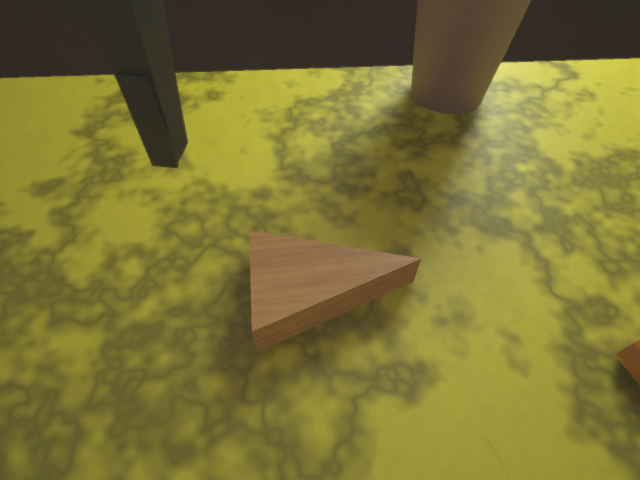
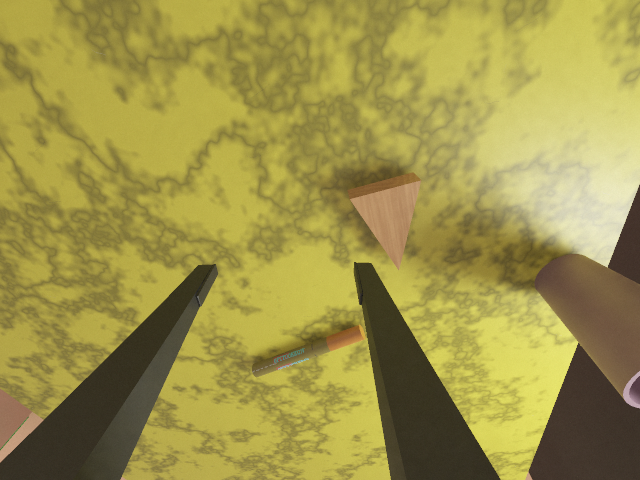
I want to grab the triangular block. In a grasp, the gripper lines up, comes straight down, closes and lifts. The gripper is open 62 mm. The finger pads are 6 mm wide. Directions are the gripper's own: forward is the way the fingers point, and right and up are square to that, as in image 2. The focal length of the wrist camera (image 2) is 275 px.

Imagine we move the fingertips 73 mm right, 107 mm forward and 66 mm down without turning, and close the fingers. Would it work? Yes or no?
Yes

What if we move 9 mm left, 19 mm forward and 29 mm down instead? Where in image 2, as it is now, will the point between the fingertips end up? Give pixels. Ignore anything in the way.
[276, 288]

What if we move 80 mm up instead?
[265, 55]

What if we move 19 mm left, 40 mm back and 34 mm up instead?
[188, 255]

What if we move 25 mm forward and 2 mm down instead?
[290, 243]

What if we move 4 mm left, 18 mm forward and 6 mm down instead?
[281, 256]

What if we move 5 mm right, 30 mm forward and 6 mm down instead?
[301, 244]

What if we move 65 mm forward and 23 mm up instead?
[293, 175]

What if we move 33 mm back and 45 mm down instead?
[285, 397]
